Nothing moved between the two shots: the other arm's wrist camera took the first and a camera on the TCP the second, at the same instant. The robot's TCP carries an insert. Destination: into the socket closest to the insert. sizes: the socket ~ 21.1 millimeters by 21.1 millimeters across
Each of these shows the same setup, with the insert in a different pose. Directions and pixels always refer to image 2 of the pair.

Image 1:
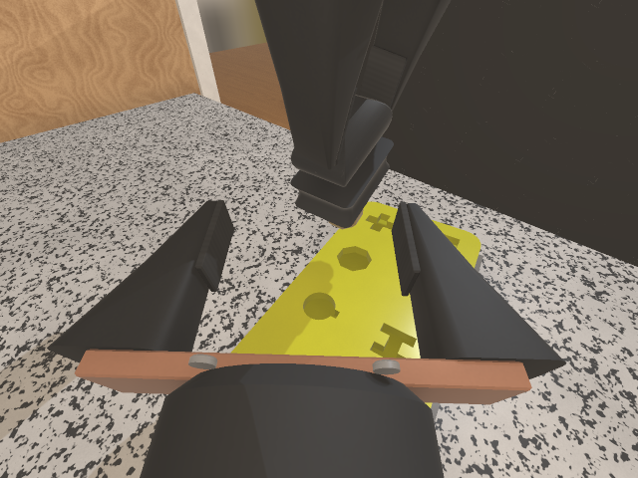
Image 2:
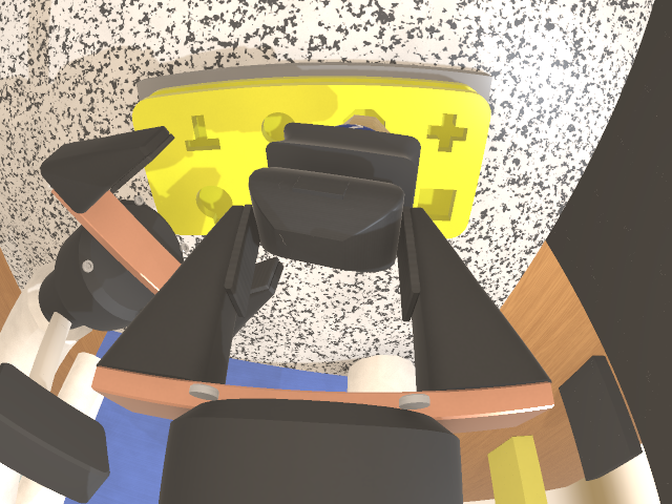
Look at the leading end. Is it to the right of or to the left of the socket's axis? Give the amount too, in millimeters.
right, 1 mm

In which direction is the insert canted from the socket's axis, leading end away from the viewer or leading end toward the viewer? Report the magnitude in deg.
toward, 3 deg
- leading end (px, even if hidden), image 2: x=367, y=133

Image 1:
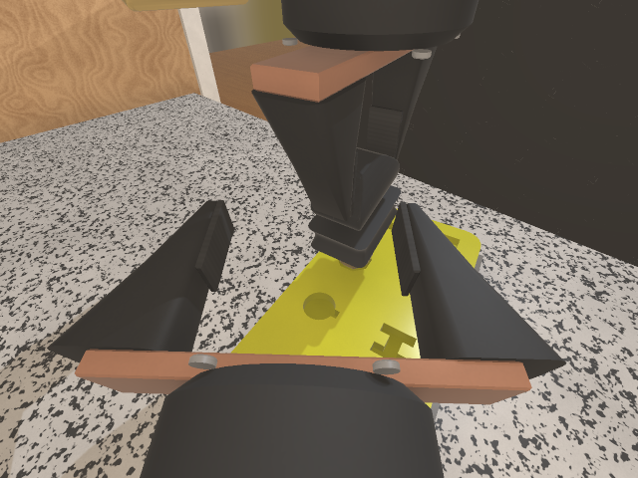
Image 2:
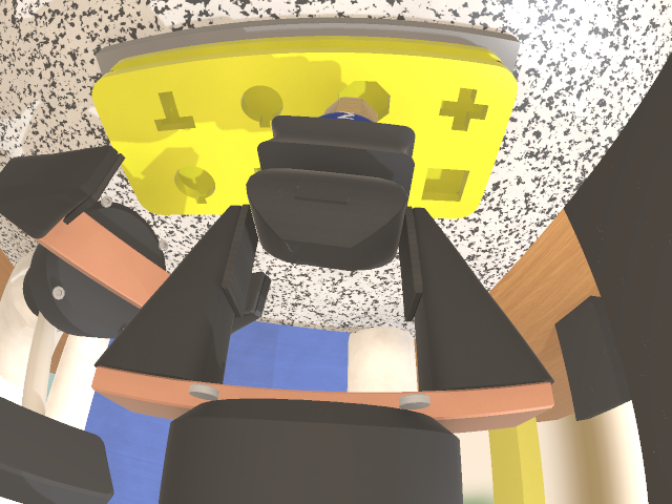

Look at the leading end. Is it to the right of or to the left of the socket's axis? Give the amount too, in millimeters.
left, 5 mm

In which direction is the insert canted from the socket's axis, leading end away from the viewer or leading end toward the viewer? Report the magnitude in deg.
toward, 1 deg
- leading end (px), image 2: x=353, y=113

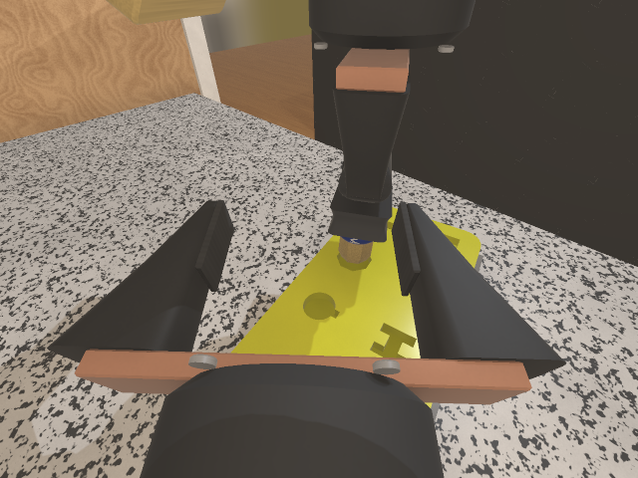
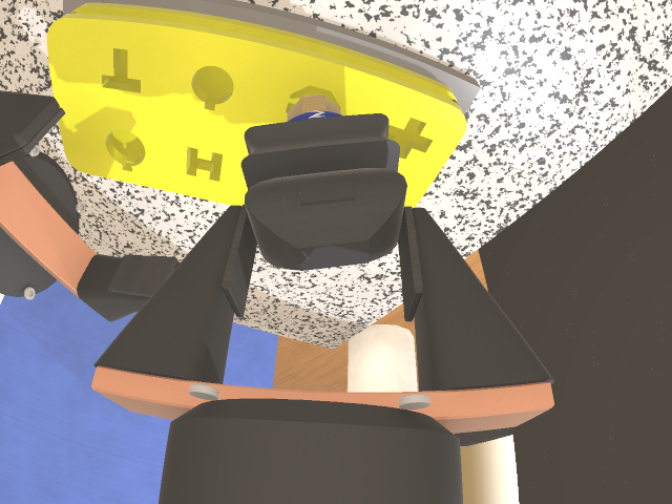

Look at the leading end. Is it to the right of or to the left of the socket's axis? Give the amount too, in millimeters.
0 mm

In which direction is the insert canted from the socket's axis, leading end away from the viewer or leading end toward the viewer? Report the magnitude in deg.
toward, 1 deg
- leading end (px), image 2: x=313, y=111

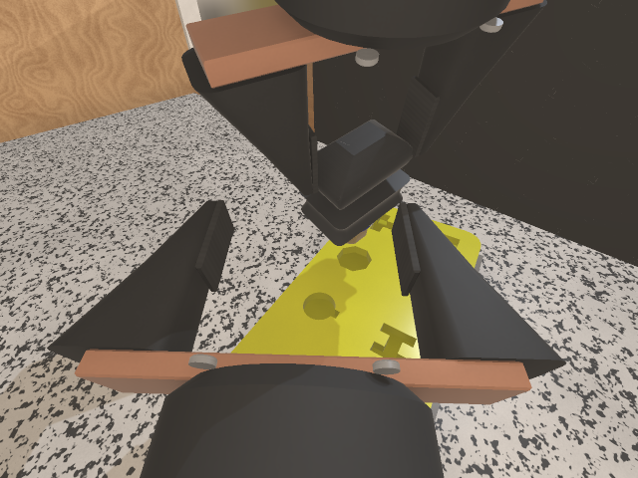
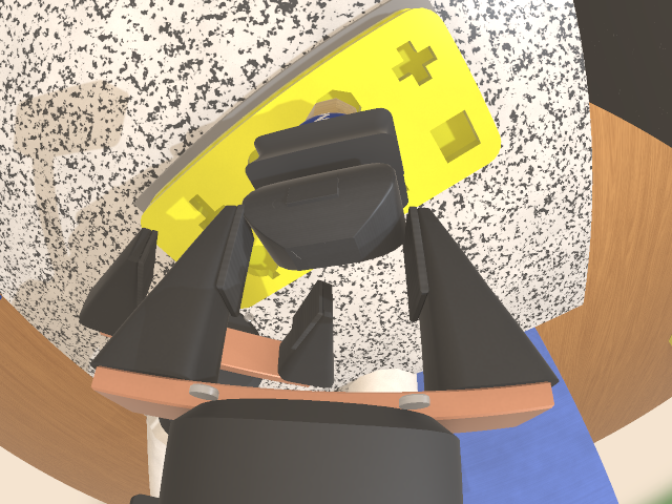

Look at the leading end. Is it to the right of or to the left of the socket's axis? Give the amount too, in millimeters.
left, 3 mm

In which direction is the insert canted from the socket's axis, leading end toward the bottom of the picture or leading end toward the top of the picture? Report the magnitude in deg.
up, 15 deg
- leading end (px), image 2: x=333, y=115

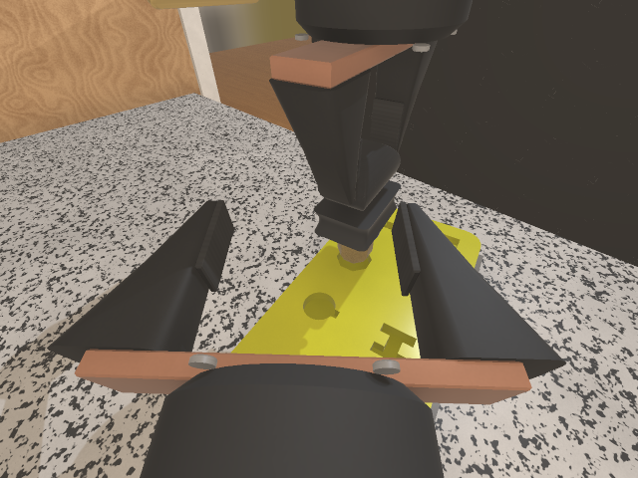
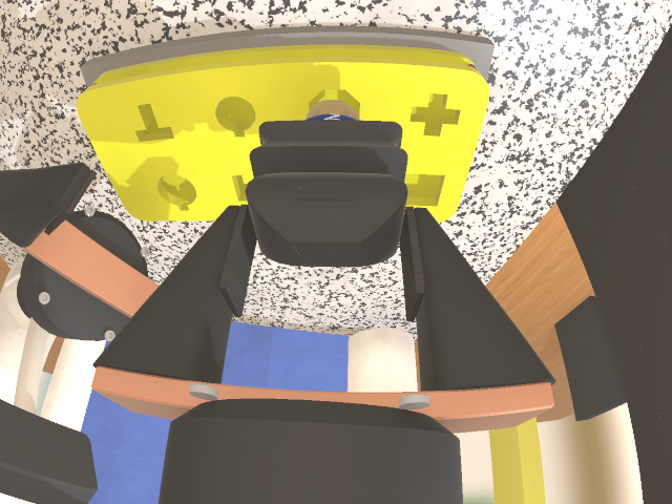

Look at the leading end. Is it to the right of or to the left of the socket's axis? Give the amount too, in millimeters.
0 mm

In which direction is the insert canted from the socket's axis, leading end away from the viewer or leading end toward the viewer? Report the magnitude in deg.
0 deg
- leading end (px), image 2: x=333, y=116

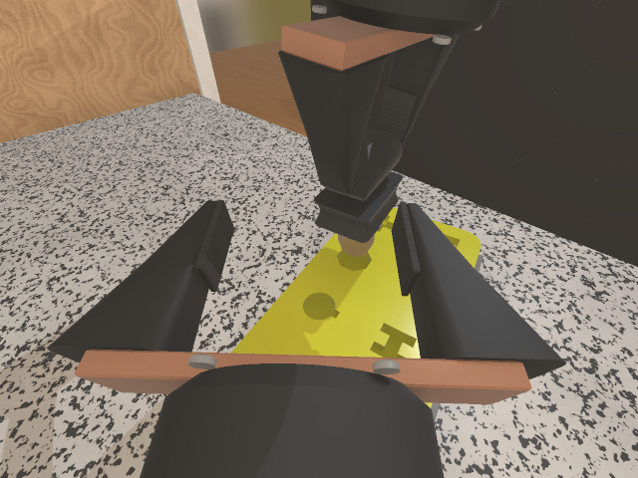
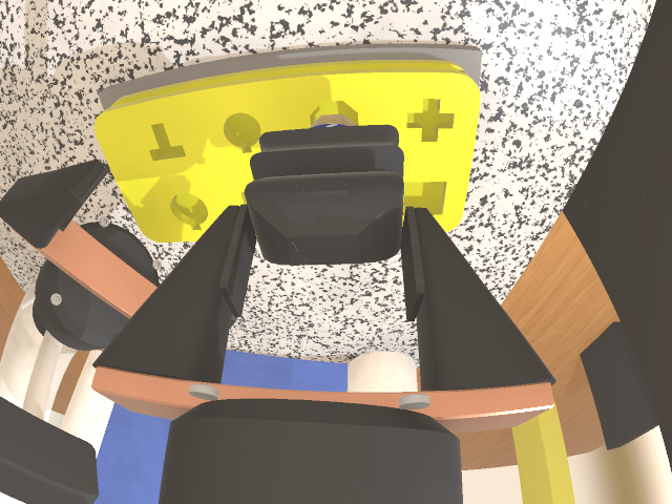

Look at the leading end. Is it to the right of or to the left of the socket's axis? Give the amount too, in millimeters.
0 mm

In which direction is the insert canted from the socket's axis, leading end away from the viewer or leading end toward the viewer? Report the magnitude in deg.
0 deg
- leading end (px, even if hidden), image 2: x=334, y=131
